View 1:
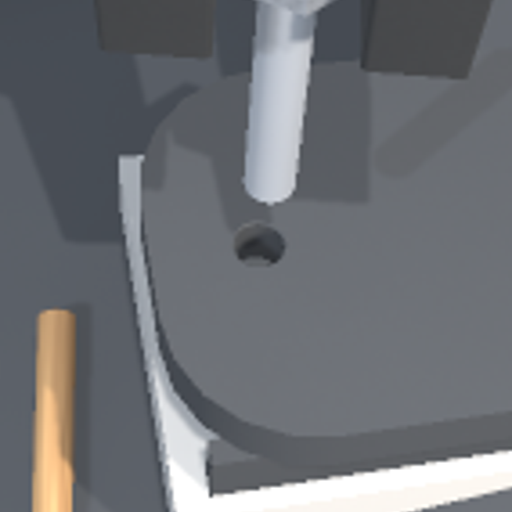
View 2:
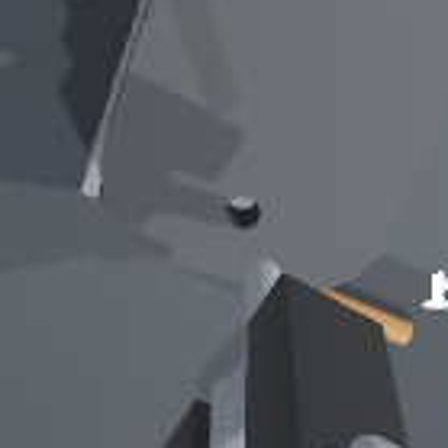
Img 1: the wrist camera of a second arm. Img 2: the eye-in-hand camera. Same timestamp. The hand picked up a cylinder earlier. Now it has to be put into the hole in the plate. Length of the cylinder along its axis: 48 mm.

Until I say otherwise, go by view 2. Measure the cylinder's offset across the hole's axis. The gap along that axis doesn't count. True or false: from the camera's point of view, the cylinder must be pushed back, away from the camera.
False

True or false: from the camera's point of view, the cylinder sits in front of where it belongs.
False

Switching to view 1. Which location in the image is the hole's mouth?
[259, 244]

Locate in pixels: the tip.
[269, 183]

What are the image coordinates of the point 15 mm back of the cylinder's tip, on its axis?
[278, 92]

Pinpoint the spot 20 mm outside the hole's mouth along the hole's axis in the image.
[269, 139]

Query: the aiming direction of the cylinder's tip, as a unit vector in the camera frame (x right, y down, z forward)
[-0.16, 0.50, 0.85]

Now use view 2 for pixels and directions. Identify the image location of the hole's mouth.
[242, 213]

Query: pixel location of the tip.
[263, 274]

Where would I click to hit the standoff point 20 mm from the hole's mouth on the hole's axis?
[242, 274]

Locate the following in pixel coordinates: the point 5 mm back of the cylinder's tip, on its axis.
[263, 290]

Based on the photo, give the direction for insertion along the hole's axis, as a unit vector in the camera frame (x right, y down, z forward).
[-0.06, -0.46, 0.89]

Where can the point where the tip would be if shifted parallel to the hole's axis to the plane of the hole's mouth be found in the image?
[261, 221]

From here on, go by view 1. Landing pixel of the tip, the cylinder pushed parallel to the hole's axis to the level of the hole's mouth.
[260, 270]
